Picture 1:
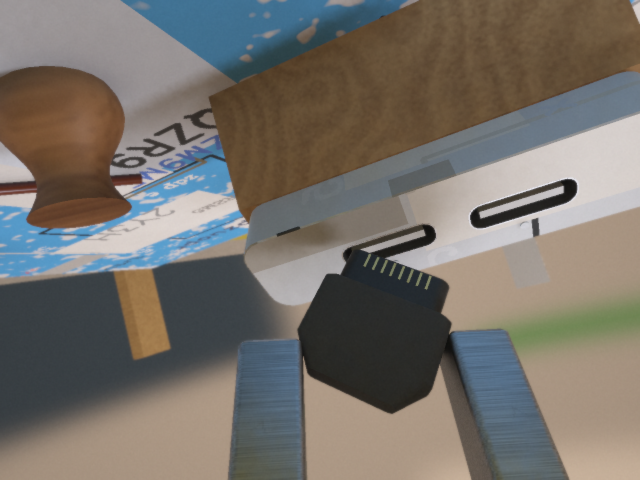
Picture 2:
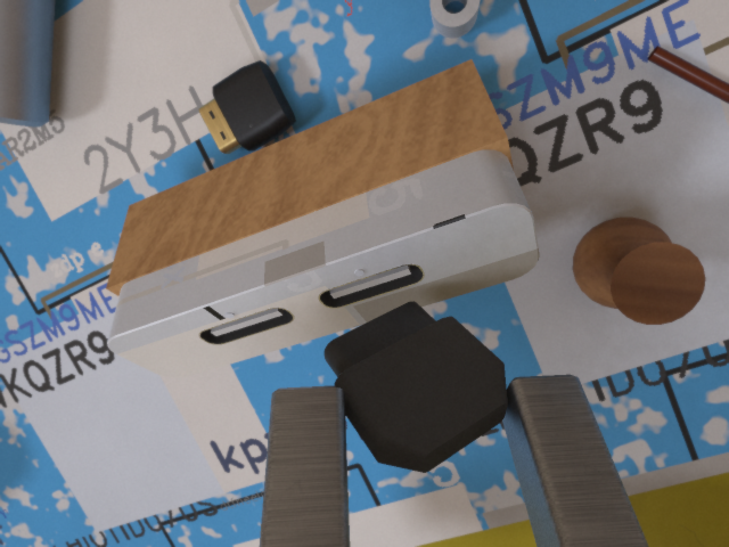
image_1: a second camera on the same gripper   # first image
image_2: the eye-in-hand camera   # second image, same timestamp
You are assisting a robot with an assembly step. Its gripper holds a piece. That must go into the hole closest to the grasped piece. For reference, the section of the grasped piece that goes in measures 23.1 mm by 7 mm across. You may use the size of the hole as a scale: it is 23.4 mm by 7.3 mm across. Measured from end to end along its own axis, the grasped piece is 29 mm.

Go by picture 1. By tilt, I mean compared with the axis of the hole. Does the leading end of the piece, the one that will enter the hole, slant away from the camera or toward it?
toward

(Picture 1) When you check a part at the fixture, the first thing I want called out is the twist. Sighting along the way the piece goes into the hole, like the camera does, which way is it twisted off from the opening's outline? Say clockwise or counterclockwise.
clockwise

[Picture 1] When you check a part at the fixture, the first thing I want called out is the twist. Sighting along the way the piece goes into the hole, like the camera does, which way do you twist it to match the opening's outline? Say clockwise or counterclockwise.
counterclockwise

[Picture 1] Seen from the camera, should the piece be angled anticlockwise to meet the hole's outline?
Yes

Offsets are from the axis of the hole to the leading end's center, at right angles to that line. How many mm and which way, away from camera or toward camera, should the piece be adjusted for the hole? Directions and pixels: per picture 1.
1.2 mm away from the camera.

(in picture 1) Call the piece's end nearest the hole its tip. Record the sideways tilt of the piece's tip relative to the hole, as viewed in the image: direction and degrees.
Right, 28.9°

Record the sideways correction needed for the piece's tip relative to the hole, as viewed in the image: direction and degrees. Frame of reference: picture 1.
Left, 28.9°

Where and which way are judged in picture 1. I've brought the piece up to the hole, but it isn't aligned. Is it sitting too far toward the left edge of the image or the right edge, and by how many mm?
The right edge, 1.0 mm

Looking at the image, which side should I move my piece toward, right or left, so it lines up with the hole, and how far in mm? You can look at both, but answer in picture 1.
Left, 1.0 mm

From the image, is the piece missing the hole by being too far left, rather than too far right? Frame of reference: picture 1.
No
